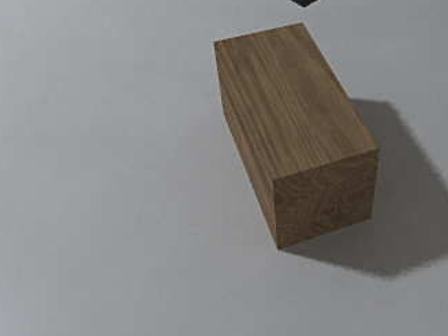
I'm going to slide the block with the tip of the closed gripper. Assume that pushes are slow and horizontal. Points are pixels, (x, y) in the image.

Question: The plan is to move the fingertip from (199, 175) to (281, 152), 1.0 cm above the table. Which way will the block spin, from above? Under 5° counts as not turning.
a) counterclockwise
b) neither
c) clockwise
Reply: b
